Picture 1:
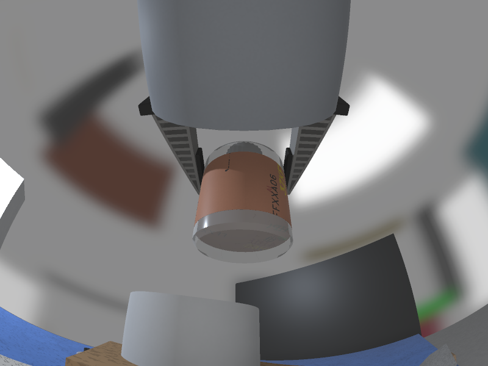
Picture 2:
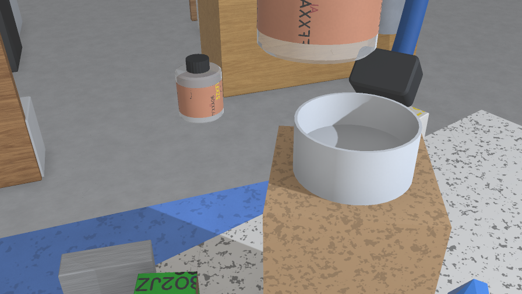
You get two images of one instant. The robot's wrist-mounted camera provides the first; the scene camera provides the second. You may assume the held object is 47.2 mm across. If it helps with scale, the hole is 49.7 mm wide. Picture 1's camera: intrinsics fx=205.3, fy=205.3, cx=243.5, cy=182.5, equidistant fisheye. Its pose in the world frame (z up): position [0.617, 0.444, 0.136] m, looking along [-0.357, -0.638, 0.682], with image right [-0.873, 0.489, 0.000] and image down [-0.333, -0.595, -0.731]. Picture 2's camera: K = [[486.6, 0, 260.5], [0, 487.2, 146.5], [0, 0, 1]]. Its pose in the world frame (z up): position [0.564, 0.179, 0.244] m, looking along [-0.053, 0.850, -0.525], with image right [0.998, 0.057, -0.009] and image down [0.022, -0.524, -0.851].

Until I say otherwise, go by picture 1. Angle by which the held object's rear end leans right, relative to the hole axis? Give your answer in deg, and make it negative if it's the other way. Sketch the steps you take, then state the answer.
Leading end at (242, 249)
50 mm back along its center line: (244, 170)
If it were straight, that would be at (242, 174)
The difference has a component of 0.6 px right
At about 1.64 px/mm, that's 0.6 / 1.64 = 0.4 mm
Its rear end leans asin(0.4 / 50) = 0° that way
Answer: 0
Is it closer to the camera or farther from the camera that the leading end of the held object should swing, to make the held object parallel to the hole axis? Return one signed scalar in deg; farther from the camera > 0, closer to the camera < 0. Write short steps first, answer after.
Leading end at (242, 249)
50 mm back along its center line: (244, 170)
If it were straight, that would be at (242, 174)
The difference has a component of 3.6 px closer to the camera
At about 1.19 px/mm, that's 3.6 / 1.19 = 3.0 mm
Its rear end leans asin(3.0 / 50) = 3° that way, so its leading end points farther from the camera
Answer: -3
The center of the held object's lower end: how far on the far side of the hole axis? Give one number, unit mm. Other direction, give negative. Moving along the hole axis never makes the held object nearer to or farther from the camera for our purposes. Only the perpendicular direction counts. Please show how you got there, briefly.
Picture 1: leading end at (242, 249), hole at (194, 307)
Picture 2: leading end at (315, 46), hole at (357, 119)
Let g be the gap along the axis, d the offset away from picture 1's camera, and s the offset to the right in picture 1
s ≈ 19.6 mm
In picture 1 it looks 28.6 mm out along the axis: 0.99 g - 0.13 d + 0.01 s = 28.6
In picture 2 it looks 27.3 mm out along the axis: 0.88 g - 0.46 d + 0.11 s = 27.3
Solving: g = 28.7 mm, d = 0.3 mm
Answer: 0.3
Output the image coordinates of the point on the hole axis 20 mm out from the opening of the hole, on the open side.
(198, 263)
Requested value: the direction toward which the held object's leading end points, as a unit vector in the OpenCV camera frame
[-0.02, 0.77, -0.64]
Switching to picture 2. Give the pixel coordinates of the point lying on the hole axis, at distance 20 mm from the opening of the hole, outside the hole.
(361, 74)
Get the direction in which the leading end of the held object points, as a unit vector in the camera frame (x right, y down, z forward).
[-0.01, 0.88, 0.47]
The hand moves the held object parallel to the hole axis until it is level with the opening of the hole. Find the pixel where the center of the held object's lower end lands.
(312, 110)
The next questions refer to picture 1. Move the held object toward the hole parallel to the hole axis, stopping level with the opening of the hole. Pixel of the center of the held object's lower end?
(242, 310)
